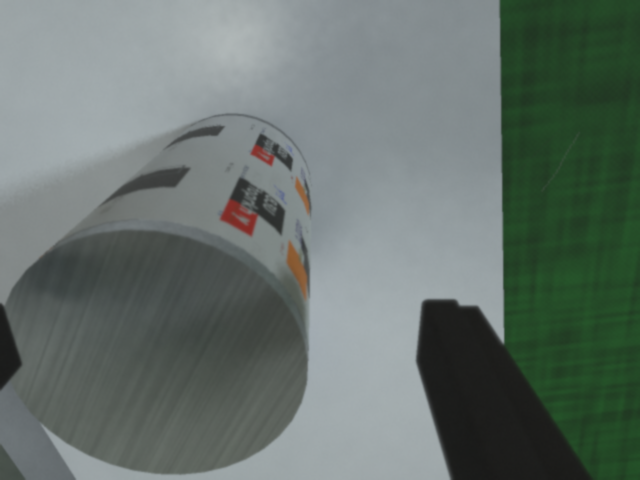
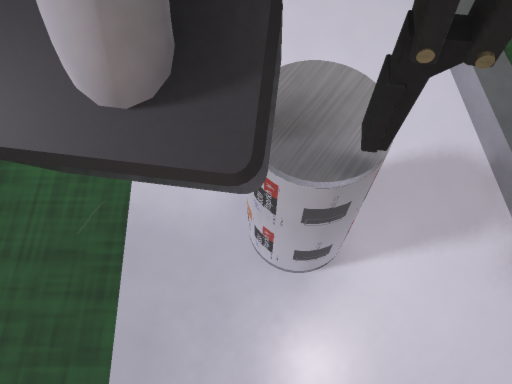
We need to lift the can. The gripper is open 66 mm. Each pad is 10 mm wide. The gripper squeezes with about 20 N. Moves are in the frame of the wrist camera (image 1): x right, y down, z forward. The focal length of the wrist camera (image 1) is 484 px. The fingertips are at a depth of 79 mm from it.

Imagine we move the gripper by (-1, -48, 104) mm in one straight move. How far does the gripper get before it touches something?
About 19 mm
